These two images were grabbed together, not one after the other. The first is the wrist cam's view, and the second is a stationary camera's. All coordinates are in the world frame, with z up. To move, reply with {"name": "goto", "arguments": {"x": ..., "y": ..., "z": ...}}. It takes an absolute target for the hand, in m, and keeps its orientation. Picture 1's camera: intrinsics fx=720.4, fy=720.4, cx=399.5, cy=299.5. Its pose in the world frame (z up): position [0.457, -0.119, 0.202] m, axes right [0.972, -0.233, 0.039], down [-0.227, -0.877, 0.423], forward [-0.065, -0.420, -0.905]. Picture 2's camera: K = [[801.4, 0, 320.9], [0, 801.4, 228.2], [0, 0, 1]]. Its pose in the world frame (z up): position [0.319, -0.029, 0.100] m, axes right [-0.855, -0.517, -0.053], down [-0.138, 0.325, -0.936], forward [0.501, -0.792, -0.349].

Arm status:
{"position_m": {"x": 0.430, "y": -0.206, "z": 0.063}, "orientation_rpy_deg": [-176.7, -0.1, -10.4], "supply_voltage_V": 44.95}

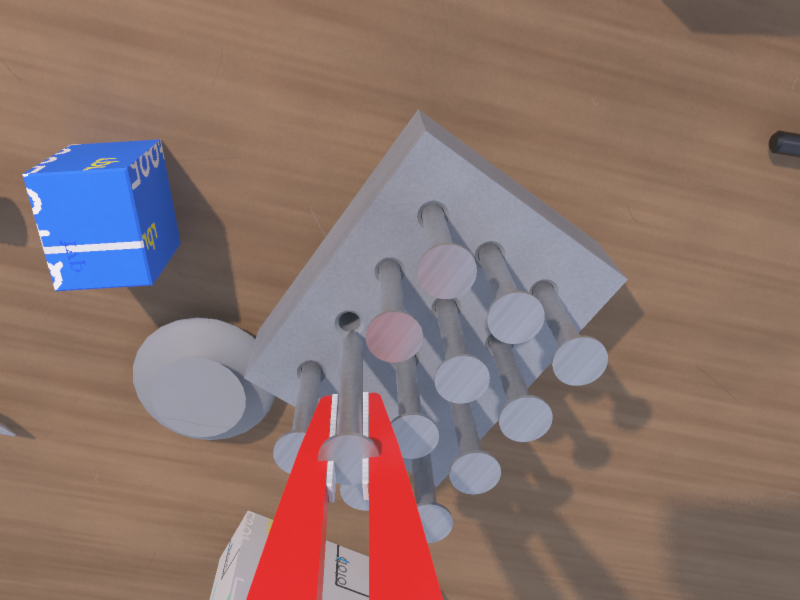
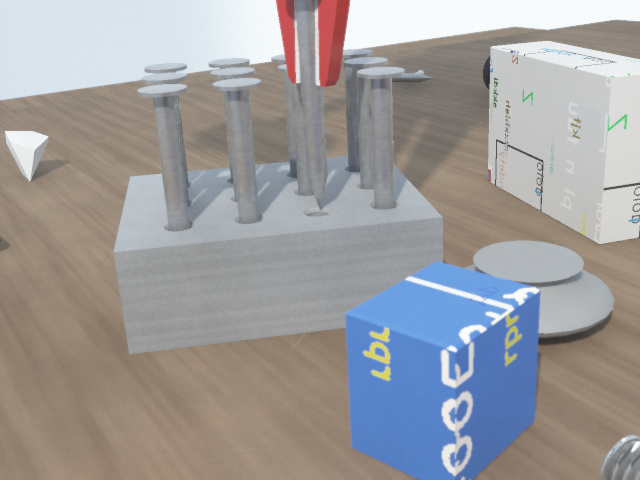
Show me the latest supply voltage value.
44.95 V

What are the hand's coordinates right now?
{"x": 0.430, "y": -0.206, "z": 0.063}

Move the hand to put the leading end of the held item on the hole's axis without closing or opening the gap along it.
{"name": "goto", "arguments": {"x": 0.430, "y": -0.204, "z": 0.063}}
